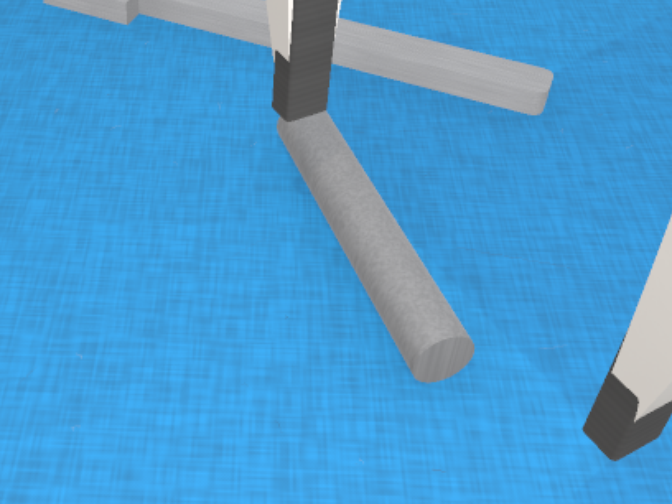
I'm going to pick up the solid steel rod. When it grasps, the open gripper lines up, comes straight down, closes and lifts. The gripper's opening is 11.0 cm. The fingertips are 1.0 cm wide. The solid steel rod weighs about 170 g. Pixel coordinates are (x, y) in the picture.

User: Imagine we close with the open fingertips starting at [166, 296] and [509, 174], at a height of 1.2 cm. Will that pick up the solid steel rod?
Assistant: No
